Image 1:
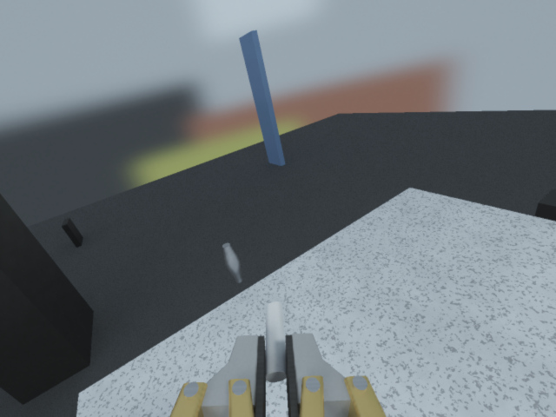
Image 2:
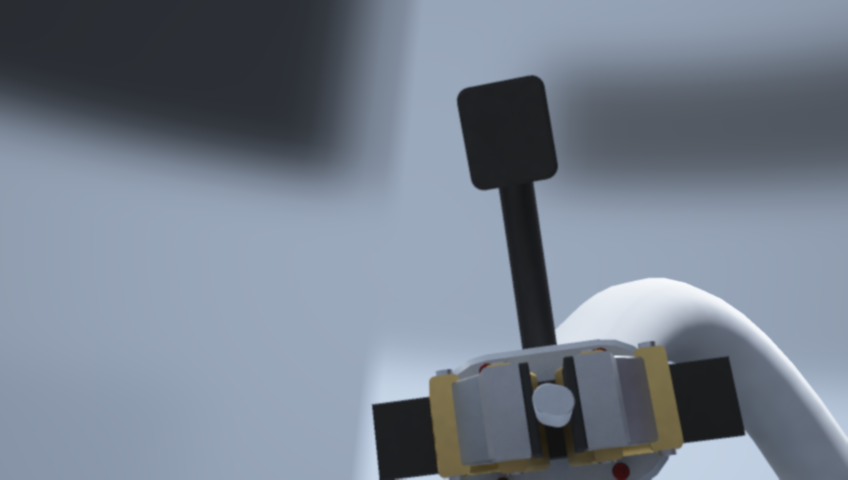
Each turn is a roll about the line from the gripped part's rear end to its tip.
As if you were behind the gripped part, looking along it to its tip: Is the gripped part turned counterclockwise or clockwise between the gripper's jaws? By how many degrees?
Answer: Counterclockwise, 19°
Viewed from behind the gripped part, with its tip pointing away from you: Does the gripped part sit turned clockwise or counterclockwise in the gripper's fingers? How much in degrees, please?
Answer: Counterclockwise, 19°
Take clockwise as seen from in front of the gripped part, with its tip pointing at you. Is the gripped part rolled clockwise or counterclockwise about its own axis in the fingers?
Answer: Clockwise
